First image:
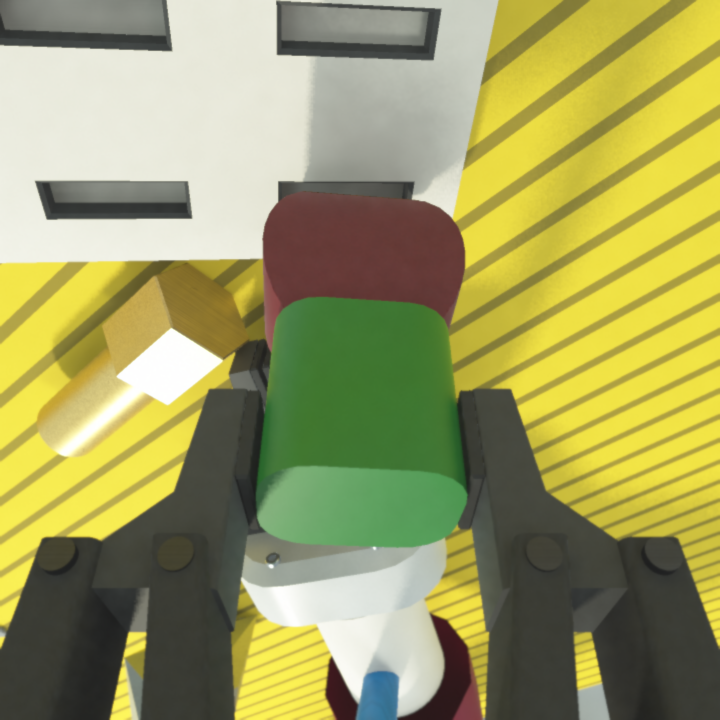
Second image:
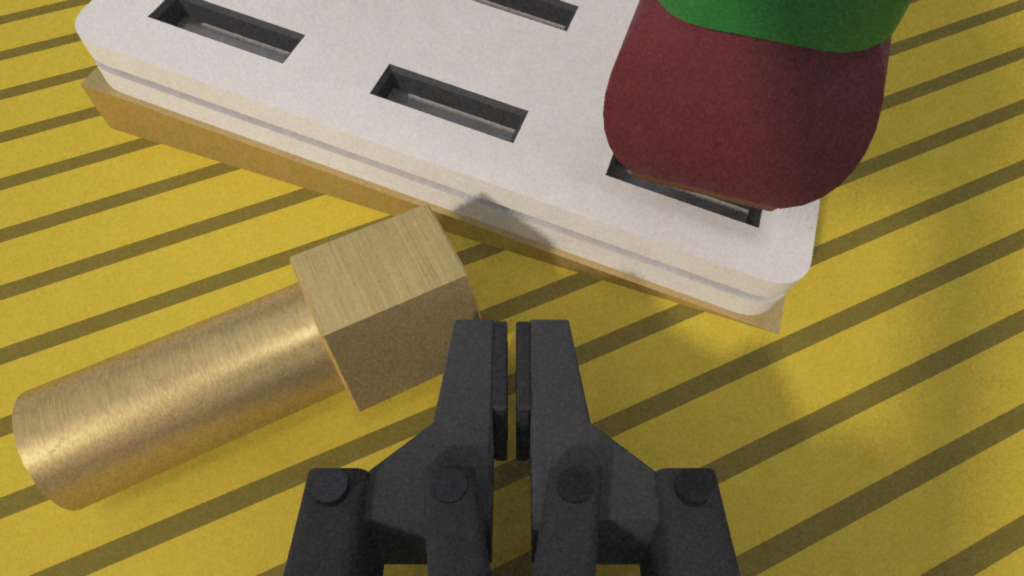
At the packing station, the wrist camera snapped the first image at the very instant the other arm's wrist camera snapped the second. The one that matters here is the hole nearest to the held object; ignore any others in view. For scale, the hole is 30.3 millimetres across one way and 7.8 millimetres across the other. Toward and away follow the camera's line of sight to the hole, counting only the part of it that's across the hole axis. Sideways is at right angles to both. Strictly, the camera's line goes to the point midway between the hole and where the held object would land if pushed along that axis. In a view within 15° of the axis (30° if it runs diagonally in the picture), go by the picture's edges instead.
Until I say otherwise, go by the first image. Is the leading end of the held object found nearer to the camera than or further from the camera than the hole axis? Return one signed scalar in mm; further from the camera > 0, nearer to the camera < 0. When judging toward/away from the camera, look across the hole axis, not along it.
1.2

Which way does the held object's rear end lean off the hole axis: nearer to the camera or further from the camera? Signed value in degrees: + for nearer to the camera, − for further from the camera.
-1.4

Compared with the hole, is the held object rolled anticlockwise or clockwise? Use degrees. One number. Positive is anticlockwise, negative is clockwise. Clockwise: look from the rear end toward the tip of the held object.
-0.2

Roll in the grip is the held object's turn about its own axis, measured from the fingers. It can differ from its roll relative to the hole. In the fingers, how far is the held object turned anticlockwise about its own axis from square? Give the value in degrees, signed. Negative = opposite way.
-5.1

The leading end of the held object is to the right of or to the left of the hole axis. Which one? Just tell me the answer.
right

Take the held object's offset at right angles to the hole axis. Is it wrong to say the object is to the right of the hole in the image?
No

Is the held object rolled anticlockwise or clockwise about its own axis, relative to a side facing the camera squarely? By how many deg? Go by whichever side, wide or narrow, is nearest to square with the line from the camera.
clockwise, 5.1°

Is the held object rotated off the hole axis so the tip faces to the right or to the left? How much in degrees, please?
right, 8.7°

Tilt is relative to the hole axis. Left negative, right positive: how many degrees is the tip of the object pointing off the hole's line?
8.7°
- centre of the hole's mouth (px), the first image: [346, 200]
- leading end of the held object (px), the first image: [360, 206]
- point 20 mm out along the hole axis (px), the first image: [357, 248]
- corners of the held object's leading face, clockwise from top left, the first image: [302, 191], [418, 199], [414, 220], [302, 212]
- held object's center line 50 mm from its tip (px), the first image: [360, 363]
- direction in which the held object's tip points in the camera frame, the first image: [0.00, -0.74, 0.67]
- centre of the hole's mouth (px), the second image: [686, 183]
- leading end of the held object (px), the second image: [704, 182]
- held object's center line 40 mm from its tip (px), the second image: [763, 14]
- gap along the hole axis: 2.2 mm
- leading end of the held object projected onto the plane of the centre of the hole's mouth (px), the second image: [700, 189]
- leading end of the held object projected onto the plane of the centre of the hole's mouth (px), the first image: [358, 201]

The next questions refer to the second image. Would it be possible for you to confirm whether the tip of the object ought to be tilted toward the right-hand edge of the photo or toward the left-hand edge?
It ought to be tilted toward the left-hand edge.

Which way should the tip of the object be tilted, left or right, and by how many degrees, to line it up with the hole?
Left, 7.1 degrees
